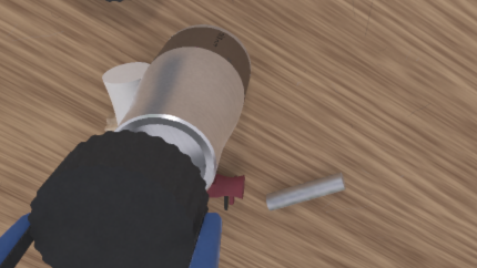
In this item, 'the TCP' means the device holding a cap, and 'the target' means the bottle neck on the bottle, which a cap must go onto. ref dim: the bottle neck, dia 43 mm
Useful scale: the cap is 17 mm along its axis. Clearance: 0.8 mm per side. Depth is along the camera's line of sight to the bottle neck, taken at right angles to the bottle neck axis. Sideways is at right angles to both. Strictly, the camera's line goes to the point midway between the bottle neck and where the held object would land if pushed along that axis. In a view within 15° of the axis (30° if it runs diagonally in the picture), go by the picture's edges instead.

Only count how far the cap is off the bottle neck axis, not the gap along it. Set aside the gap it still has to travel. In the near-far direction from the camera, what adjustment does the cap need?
Move it farther from the camera.
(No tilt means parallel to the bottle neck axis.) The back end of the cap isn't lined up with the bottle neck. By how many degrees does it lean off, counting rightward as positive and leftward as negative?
-2°
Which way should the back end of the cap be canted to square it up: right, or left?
It should be canted right.
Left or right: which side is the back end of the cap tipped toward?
Left
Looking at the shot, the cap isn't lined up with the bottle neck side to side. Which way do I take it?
Right
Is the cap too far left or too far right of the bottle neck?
left
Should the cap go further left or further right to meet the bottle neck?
right
